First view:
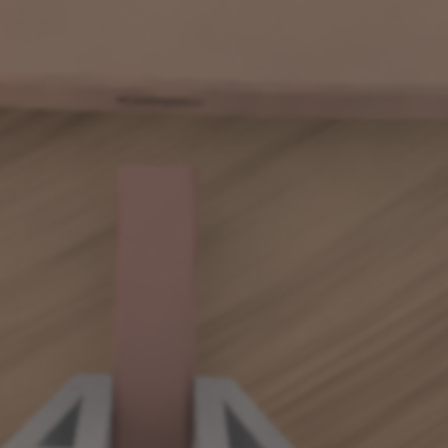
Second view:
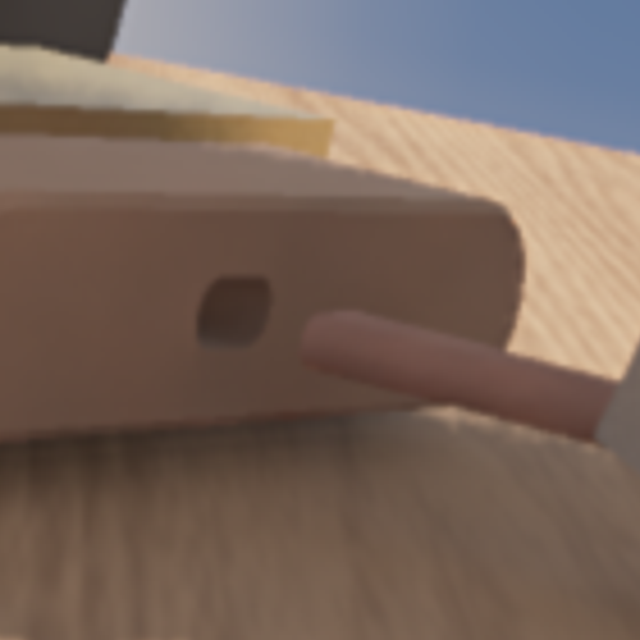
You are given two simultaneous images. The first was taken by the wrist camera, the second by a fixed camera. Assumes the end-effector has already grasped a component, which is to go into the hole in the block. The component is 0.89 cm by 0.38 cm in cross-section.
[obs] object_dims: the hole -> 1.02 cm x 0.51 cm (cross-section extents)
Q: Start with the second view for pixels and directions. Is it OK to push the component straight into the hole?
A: Yes. It's lined up and straight, so push it straight in.
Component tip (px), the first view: (158, 168)
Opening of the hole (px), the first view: (161, 101)
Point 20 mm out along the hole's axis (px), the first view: (155, 277)
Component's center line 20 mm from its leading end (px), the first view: (154, 346)
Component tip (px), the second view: (331, 339)
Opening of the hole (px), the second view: (234, 312)
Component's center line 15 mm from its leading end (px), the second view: (531, 392)
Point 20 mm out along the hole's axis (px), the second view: (495, 382)
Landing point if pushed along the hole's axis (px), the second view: (234, 313)
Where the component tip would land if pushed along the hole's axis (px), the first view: (161, 101)
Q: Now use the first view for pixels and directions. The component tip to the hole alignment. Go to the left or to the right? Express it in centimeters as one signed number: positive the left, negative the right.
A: 0.00
